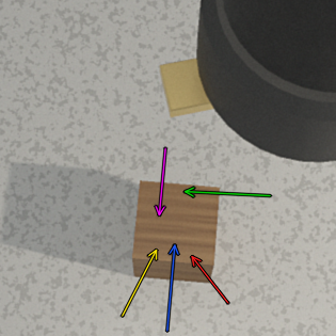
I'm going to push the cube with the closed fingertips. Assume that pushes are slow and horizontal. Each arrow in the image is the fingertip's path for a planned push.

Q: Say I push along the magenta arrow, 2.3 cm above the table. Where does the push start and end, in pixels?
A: From [165, 148] to [159, 215]

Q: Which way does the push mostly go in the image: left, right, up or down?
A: down

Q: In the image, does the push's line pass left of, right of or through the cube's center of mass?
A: Left of it

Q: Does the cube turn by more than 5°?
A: Yes.
